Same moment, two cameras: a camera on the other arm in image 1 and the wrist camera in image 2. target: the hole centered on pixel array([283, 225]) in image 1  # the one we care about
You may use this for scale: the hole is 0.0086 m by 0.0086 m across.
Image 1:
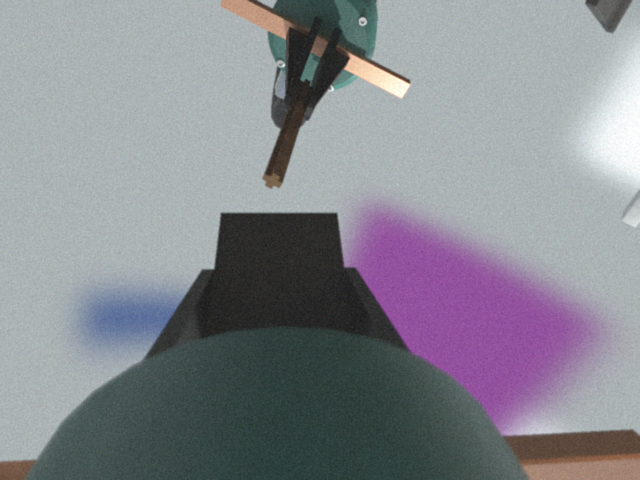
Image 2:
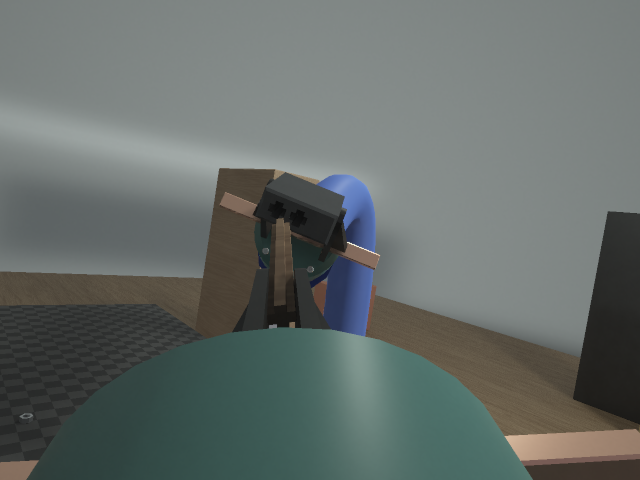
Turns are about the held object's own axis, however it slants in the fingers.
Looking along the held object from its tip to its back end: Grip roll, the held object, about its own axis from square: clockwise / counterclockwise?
Clockwise

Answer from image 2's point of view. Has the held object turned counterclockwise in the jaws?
Yes
